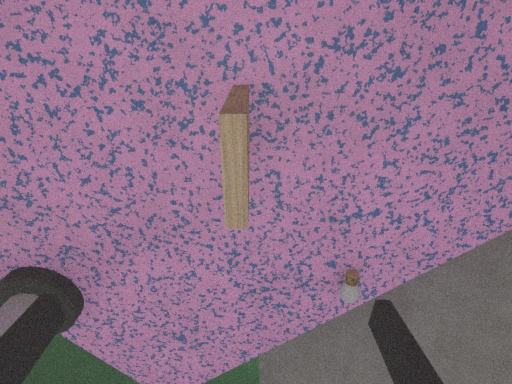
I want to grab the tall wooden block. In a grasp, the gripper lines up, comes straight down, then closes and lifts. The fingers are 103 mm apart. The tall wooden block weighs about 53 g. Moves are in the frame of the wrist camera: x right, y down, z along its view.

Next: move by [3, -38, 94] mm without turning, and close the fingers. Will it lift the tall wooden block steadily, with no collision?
Yes

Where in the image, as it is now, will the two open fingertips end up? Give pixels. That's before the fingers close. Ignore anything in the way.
[163, 191] and [319, 195]

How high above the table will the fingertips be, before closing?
78 mm
